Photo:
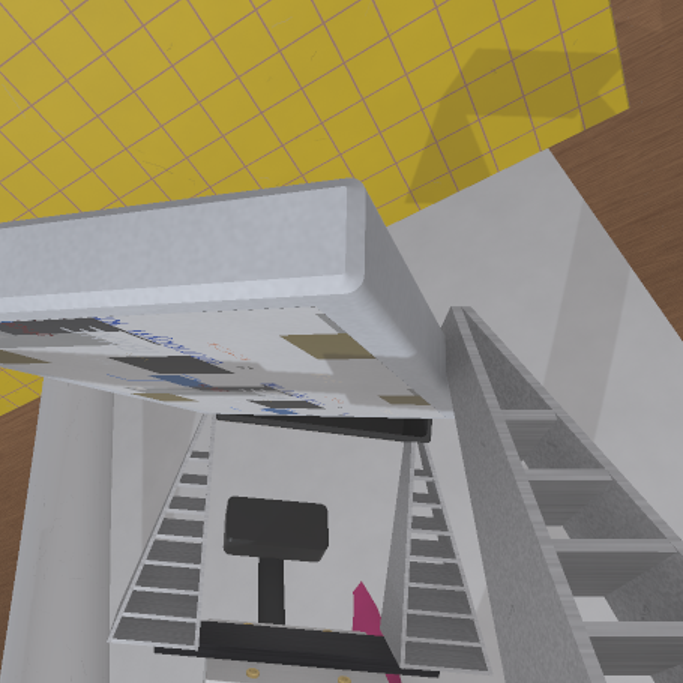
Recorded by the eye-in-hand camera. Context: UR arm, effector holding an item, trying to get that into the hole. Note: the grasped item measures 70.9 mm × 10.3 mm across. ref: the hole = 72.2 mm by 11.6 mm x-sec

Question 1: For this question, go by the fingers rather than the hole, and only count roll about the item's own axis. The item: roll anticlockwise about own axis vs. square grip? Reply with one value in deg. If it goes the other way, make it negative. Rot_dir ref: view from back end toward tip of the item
-4
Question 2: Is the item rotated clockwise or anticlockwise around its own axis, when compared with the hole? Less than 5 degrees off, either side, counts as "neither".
neither
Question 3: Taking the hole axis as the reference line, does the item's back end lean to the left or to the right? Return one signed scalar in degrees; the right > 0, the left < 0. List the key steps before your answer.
Tip at (325, 397)
50 mm back along its center line: (258, 367)
If it were straight, that would be at (372, 382)
The difference has a component of 109.0 px to the left
At about 5.18 px/mm, that's 109.0 / 5.18 = 21.0 mm
Its back end leans asin(21.0 / 50) = 25° that way, so its tip points to the right
Answer: -25
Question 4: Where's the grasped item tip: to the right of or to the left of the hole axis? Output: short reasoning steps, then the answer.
Tip at (325, 397), hole at (325, 409)
Gap along the axis ≈ 61.7 mm
Pushed straight in, it lands at (294, 407)
Its miss has a component of 31.3 px to the left
Scale that way ≈ 2.83 px/mm
Offset = 31.3 / 2.83 = 11.1 mm
Answer: Left
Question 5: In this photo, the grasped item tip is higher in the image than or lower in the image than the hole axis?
Higher
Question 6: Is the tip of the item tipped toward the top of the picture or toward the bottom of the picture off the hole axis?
Down
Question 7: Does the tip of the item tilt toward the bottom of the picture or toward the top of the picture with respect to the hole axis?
Down
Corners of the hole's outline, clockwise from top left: (225, 381), (429, 405), (426, 437), (222, 413)
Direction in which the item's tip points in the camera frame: [0.42, 0.19, 0.89]
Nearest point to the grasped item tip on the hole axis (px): (367, 400)
